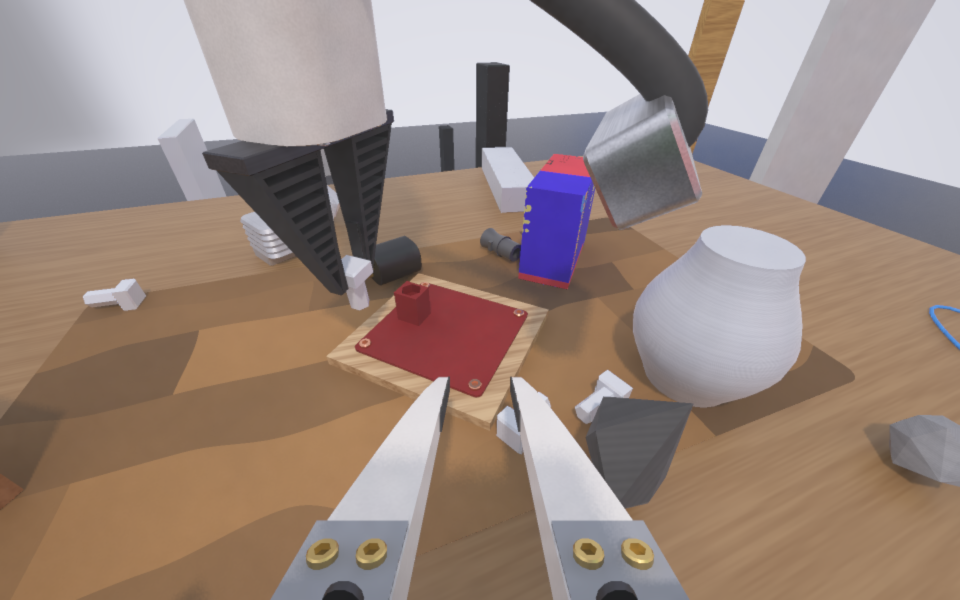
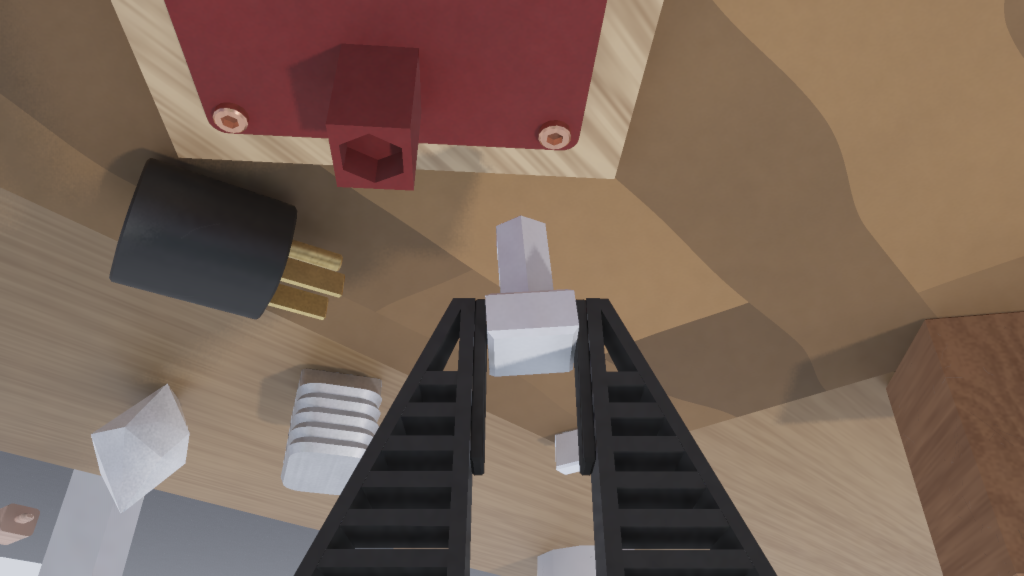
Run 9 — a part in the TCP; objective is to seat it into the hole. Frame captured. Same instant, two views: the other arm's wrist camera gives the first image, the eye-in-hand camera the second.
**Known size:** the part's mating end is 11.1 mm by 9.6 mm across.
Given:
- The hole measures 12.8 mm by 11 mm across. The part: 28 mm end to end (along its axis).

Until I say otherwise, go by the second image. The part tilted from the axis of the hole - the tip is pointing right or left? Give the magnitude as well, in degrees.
4.0° left
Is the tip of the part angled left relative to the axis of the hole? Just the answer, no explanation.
Yes
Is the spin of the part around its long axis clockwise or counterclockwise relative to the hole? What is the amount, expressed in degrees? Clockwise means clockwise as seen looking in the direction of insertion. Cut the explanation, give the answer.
4.0° counterclockwise
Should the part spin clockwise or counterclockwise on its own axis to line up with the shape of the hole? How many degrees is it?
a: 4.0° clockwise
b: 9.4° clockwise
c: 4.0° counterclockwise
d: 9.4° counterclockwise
a
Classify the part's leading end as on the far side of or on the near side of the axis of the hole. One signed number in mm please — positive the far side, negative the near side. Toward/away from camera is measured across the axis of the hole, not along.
14.5
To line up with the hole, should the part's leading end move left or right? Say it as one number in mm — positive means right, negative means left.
-28.6
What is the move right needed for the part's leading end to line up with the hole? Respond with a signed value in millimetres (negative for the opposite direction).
-28.6
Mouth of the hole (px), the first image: [411, 289]
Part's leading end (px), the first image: [360, 304]
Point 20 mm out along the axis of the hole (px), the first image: [407, 262]
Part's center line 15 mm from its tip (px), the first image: [354, 284]
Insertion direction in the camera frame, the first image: [-0.01, 0.80, 0.60]
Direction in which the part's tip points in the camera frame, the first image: [0.00, 0.75, 0.66]
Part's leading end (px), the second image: [520, 230]
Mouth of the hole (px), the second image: [372, 159]
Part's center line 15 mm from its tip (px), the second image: [526, 293]
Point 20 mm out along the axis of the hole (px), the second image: [359, 248]
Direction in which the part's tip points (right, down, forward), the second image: [-0.07, -0.82, 0.57]
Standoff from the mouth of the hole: 2.5 mm
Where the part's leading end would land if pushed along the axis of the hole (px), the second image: [520, 220]
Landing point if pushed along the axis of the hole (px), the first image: [361, 308]
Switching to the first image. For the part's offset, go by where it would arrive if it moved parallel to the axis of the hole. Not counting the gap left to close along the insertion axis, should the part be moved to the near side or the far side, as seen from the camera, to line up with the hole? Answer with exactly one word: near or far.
far
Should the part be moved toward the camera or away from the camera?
away from the camera
